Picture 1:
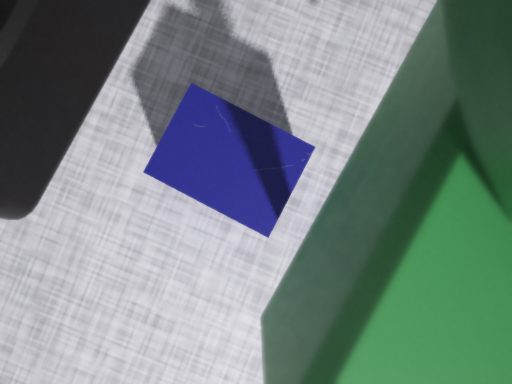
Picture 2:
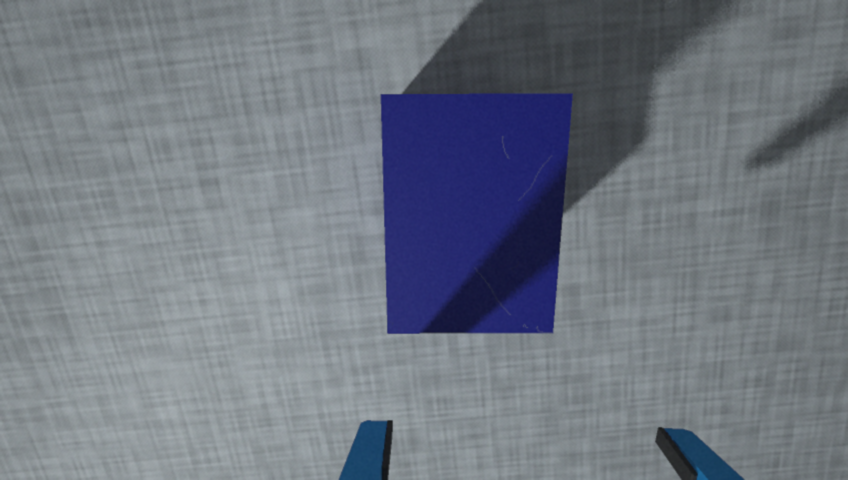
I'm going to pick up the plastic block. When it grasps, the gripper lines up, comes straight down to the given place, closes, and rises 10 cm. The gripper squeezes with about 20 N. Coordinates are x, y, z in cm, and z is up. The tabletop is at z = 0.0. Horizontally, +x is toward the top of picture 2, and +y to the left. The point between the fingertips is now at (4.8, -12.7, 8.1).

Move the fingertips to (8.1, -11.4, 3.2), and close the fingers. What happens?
It's held firmly, and lifts cleanly.

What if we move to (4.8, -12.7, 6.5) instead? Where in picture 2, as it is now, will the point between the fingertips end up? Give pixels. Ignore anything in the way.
(513, 393)
